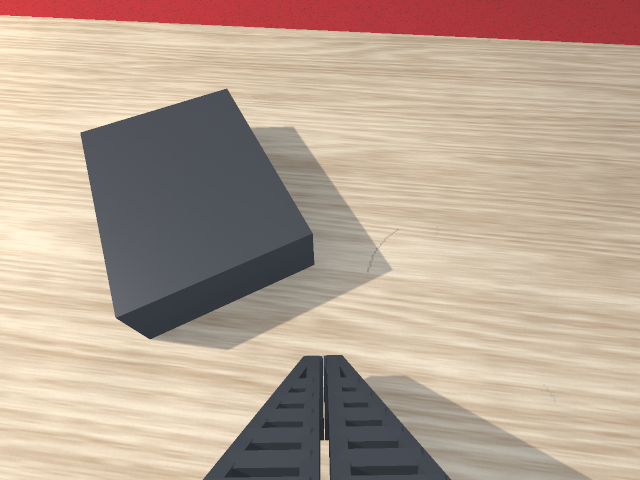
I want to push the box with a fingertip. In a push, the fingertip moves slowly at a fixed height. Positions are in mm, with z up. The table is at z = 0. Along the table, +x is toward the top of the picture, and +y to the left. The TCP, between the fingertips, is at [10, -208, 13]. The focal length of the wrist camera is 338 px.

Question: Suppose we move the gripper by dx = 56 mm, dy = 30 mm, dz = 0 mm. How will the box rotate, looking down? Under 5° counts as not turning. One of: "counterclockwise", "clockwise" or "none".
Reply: counterclockwise

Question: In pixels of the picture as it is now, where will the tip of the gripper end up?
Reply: [243, 212]

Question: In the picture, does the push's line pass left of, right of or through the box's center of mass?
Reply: Right of it

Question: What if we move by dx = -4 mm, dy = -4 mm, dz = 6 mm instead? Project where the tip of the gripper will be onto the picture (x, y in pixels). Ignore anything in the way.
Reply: [337, 375]
